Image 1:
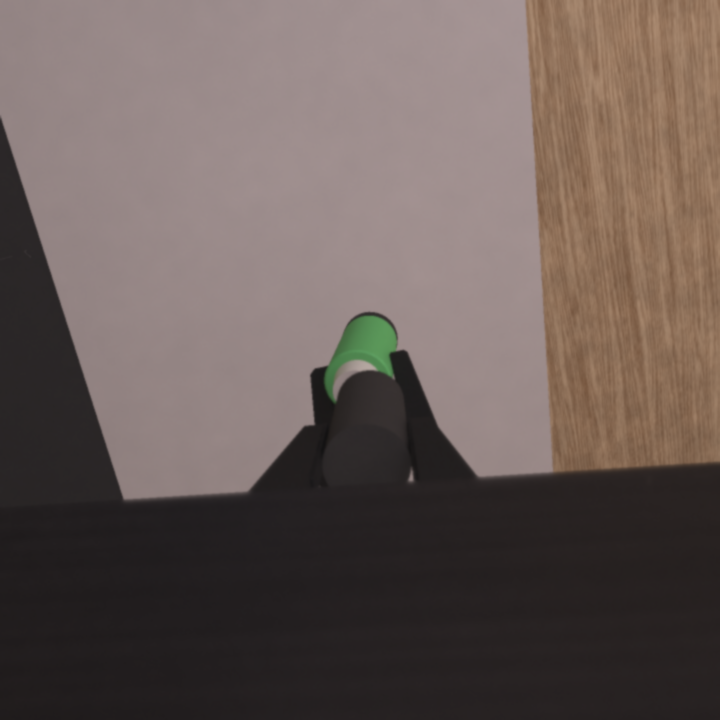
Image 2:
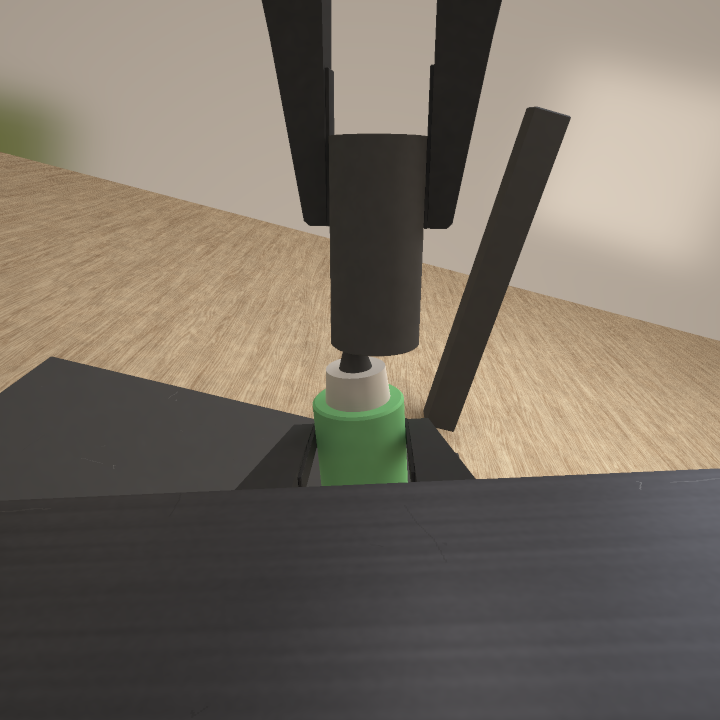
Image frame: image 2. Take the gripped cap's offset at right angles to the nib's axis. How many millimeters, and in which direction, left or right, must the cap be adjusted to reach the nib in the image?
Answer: 4.8 mm, left

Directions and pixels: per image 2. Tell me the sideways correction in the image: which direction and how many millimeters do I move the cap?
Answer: Left, 4.8 mm

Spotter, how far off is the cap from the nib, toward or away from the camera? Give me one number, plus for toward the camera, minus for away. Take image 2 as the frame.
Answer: +2.0 mm

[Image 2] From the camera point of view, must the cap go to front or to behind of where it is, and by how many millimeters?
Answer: To behind, 2.0 mm

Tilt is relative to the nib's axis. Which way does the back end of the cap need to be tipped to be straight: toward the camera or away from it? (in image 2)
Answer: The back end needs to be tipped toward the camera.

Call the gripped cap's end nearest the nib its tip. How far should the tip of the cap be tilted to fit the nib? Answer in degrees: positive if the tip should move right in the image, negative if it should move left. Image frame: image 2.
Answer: +4°

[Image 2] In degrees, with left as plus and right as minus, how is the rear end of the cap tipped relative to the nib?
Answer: -4°

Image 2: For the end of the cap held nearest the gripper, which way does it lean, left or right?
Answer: right
